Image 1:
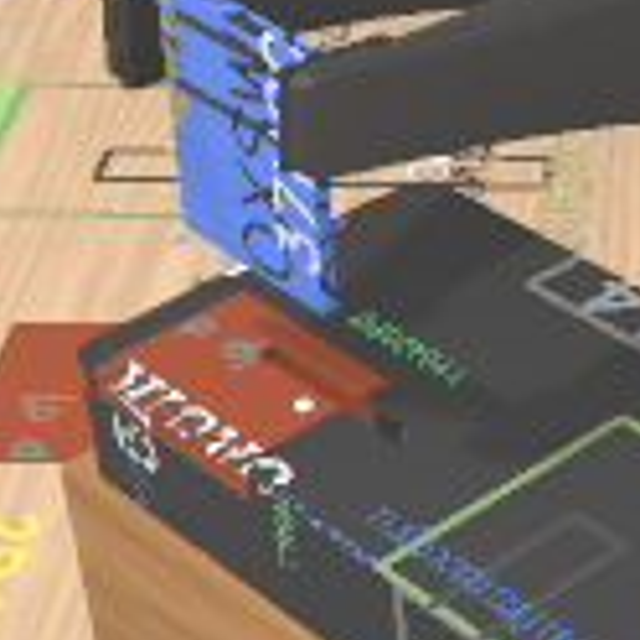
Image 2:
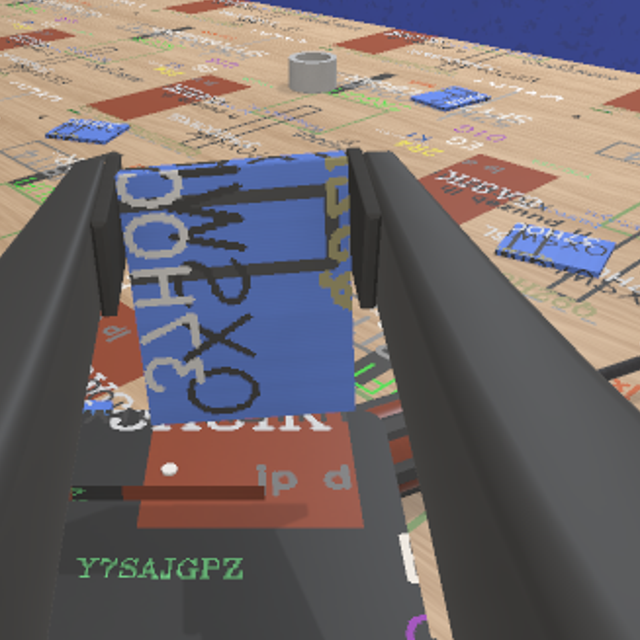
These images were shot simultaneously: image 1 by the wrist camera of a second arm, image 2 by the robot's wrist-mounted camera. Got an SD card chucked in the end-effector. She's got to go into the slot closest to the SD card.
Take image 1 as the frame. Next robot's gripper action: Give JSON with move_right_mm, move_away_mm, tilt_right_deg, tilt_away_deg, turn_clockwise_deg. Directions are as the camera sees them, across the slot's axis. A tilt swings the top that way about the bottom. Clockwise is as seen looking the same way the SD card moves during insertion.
{"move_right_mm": 6.5, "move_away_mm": -8.8, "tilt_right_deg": -2, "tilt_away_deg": 3, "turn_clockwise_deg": 2}

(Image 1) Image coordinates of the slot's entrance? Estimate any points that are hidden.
(332, 391)

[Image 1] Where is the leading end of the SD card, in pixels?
(259, 267)

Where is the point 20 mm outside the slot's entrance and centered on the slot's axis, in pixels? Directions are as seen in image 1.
(315, 239)

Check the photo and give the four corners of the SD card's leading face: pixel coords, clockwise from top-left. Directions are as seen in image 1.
(184, 228), (198, 220), (337, 308), (322, 316)

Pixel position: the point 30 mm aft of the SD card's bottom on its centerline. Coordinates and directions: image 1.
(237, 27)

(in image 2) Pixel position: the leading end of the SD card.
(253, 413)

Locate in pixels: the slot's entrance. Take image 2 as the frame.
(166, 493)

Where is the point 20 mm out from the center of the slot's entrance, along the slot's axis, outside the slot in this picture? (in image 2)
(156, 358)

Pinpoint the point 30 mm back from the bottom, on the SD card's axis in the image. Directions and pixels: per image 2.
(232, 180)

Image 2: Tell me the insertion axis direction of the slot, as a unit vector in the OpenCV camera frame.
[0.03, 0.91, 0.41]

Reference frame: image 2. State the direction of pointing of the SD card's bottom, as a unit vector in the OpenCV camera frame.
[0.09, 0.91, 0.40]

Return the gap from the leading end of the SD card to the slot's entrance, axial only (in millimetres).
11.8 mm

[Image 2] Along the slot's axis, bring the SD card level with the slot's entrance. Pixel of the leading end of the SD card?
(254, 491)

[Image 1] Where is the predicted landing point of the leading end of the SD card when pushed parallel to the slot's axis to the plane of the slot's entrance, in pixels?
(270, 354)
